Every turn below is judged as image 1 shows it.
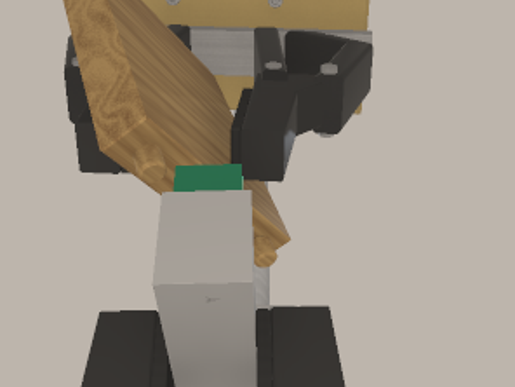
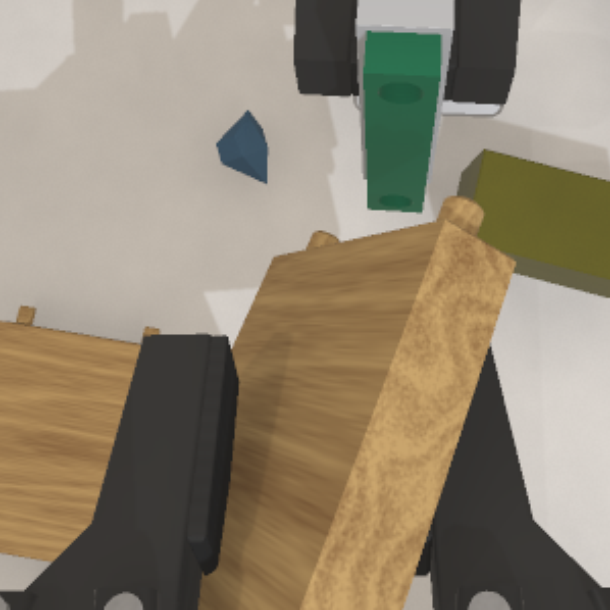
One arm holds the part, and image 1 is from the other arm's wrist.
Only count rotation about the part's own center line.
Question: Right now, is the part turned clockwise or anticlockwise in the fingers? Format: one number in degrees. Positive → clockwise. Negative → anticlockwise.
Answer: -31

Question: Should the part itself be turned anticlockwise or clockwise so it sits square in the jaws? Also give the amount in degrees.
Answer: 31° clockwise
